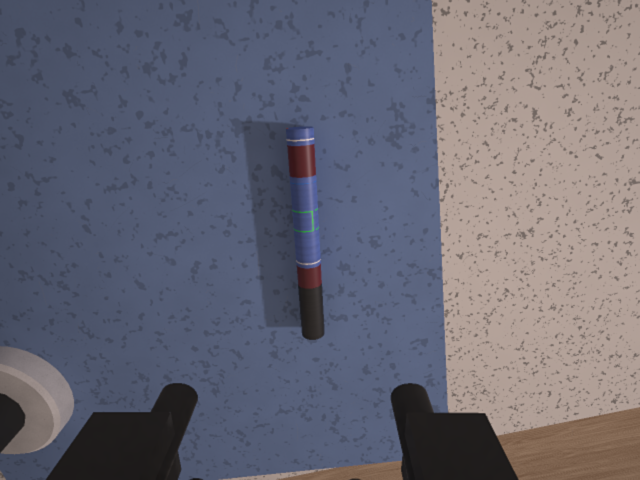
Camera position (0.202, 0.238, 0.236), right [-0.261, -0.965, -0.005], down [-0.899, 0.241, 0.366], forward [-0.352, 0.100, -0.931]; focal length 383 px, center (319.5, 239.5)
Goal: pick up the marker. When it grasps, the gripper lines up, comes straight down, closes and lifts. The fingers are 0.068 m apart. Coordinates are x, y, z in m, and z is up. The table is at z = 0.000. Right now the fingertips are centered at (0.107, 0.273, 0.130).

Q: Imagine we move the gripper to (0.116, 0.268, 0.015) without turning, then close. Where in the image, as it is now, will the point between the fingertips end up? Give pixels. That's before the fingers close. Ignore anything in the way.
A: (311, 246)

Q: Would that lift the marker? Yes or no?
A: No

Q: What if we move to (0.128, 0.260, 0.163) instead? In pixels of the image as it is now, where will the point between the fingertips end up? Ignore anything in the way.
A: (312, 421)

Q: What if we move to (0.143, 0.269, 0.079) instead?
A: (288, 247)

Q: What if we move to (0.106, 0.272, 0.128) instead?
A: (299, 392)

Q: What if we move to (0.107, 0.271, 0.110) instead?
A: (303, 357)
